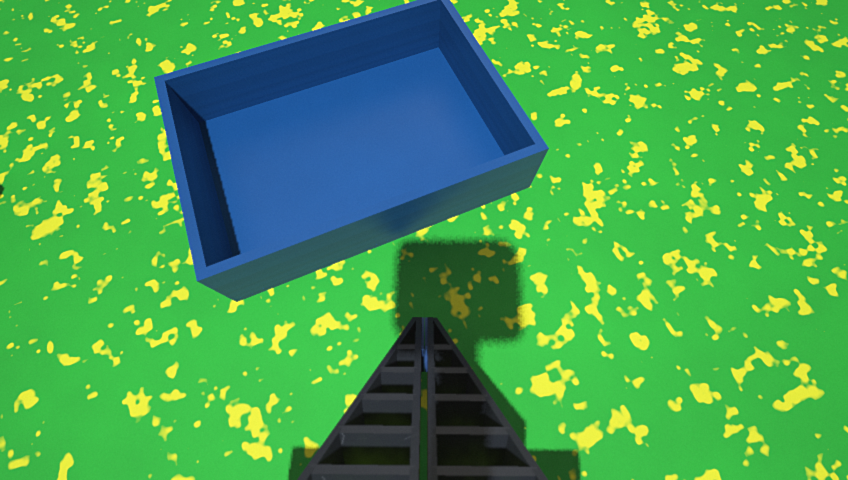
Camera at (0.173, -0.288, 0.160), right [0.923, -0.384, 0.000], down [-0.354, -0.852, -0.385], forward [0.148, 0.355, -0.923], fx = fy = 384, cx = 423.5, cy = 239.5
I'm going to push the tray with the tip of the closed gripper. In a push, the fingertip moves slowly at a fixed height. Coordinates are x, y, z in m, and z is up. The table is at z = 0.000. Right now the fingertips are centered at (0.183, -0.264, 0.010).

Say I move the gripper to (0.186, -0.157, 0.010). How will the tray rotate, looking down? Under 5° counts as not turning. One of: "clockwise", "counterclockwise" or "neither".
neither
